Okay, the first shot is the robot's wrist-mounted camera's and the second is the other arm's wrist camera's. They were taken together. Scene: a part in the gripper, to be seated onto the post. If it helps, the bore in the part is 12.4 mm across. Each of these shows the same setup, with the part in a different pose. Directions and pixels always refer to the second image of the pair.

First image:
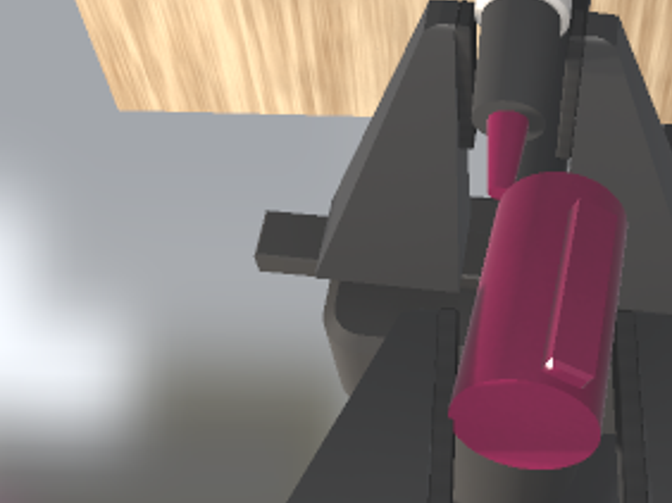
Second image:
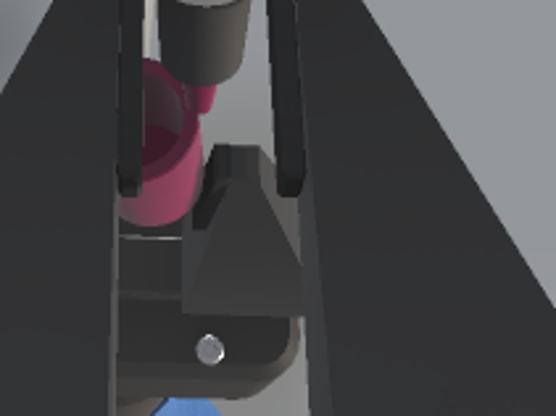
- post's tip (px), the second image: (199, 104)

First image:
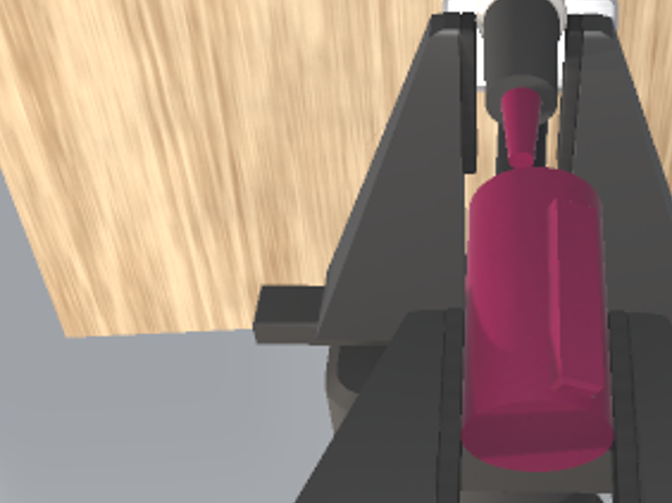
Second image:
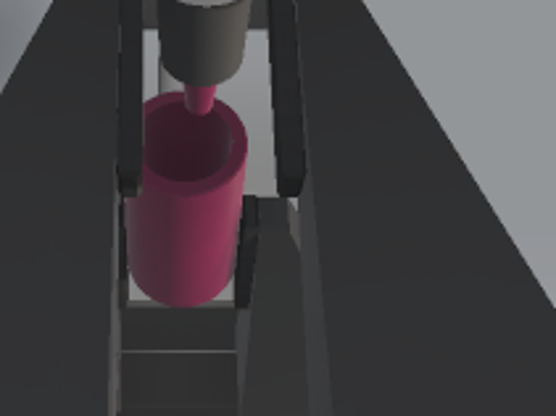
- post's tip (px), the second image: (199, 104)

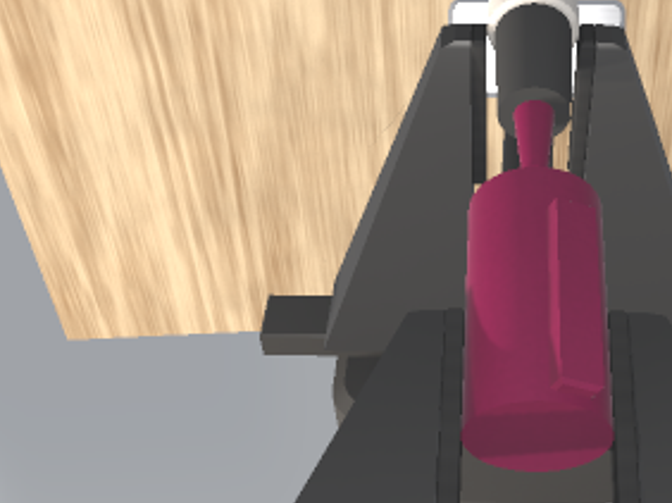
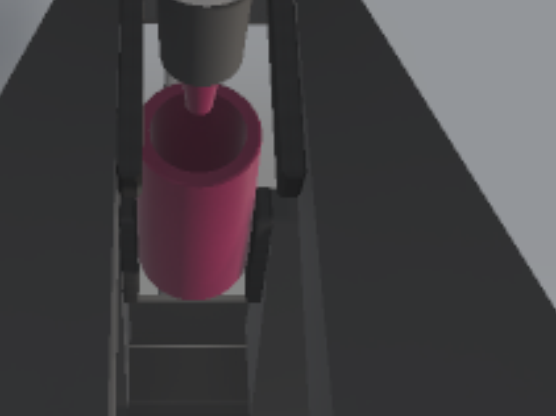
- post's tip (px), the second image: (199, 104)

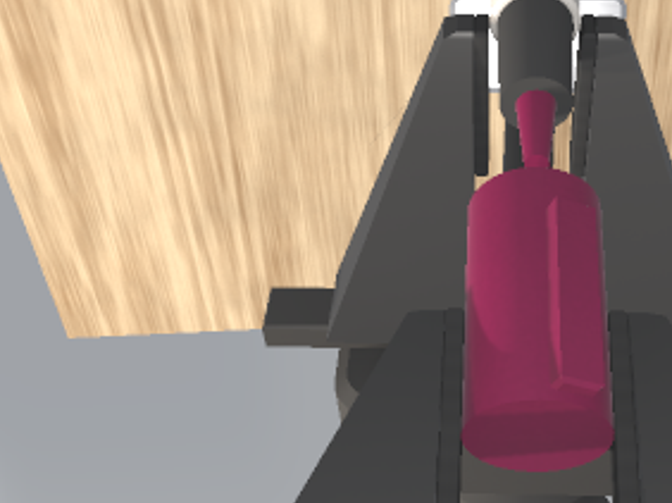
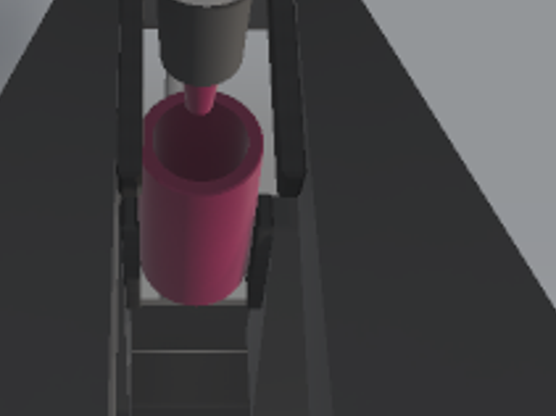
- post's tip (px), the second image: (199, 104)

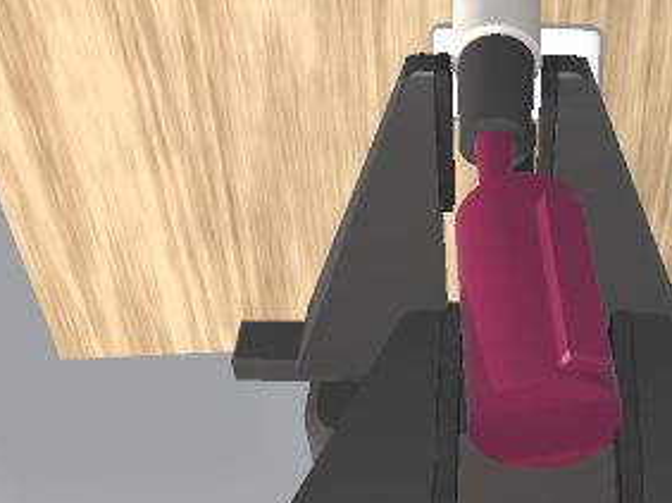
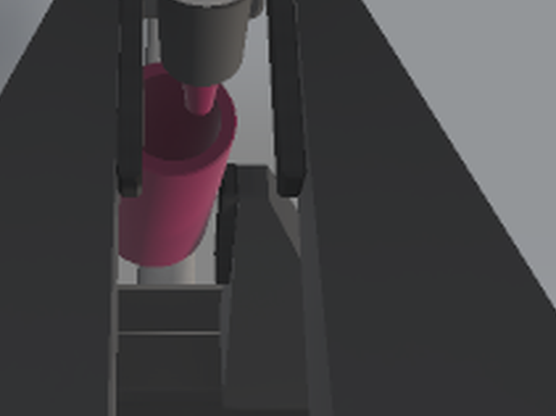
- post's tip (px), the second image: (199, 104)

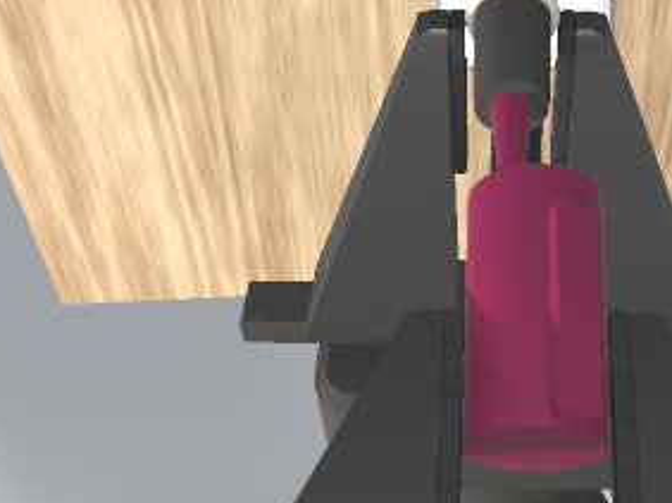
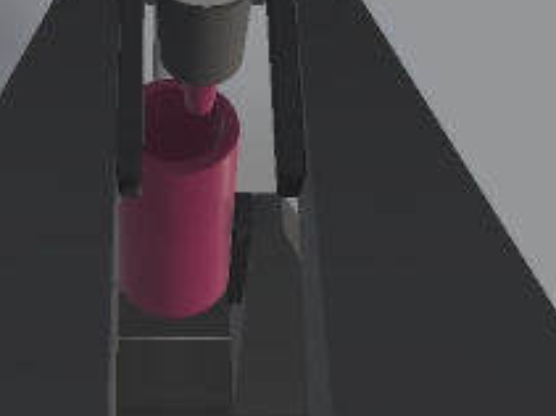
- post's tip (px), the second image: (199, 104)
